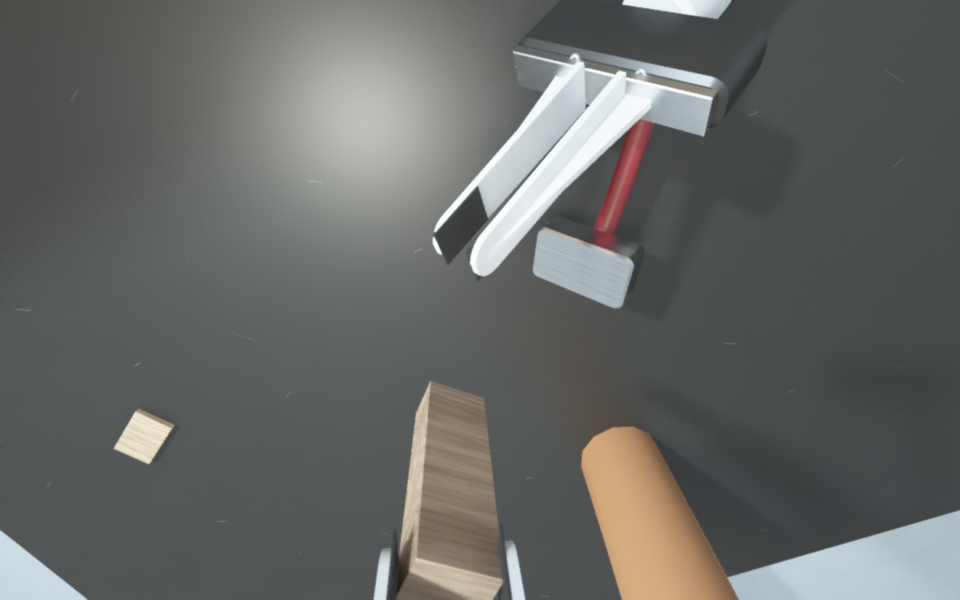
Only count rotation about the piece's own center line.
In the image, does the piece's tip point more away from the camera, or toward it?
Away
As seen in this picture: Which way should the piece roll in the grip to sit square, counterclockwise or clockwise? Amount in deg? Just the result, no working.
Counterclockwise, 22°
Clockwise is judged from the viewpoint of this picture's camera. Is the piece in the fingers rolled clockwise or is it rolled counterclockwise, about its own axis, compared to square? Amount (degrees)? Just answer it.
Clockwise, 22°
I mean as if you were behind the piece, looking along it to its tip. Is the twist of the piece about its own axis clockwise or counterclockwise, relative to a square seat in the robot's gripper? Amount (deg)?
Clockwise, 22°
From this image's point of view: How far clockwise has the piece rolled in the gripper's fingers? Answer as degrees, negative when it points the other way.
22
